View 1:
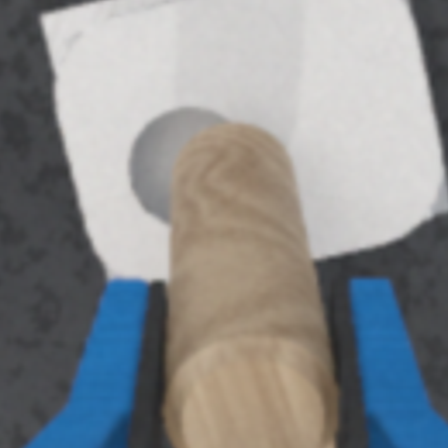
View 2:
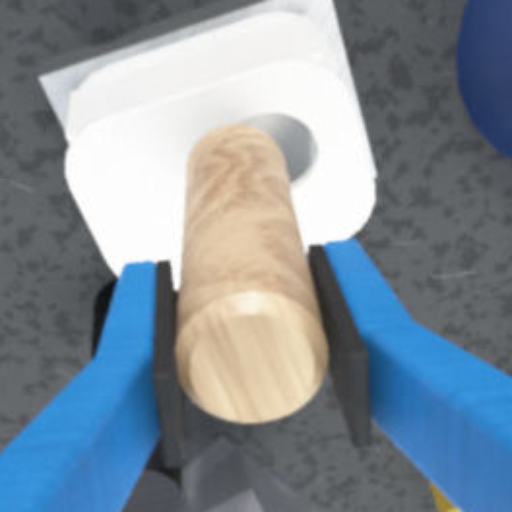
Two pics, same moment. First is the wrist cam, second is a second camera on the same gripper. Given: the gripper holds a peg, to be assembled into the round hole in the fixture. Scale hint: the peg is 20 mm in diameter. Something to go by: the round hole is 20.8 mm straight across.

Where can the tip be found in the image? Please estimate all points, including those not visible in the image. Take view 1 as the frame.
(233, 176)

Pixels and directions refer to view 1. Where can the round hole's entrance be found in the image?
(190, 168)

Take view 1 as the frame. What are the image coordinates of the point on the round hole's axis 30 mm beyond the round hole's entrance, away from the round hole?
(181, 203)

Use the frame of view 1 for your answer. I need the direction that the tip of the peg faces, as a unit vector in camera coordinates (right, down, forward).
[-0.02, -0.43, 0.90]

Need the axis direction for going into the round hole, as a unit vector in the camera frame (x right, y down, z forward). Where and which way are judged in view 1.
[0.02, -0.23, 0.97]

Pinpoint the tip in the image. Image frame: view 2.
(235, 168)

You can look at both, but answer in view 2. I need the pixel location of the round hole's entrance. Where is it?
(268, 156)

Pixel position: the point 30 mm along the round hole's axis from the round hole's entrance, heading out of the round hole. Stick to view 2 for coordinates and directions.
(287, 244)

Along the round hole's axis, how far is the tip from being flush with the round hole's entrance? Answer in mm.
4 mm

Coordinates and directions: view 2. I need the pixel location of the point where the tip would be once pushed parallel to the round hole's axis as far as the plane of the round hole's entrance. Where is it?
(233, 158)

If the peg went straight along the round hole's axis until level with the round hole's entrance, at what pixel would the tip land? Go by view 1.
(233, 172)

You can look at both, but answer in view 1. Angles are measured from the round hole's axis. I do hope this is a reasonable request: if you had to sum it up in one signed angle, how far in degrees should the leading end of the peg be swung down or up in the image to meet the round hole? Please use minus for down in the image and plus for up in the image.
-12°

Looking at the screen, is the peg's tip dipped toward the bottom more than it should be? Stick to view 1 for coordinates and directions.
No

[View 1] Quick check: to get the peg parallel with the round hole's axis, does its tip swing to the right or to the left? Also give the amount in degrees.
2 deg right

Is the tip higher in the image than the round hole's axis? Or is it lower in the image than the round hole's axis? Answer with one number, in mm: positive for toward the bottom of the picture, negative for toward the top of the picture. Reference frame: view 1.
1

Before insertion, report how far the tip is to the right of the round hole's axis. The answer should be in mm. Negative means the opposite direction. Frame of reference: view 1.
7

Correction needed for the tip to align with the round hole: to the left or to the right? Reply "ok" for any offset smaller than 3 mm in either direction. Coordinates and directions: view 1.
left
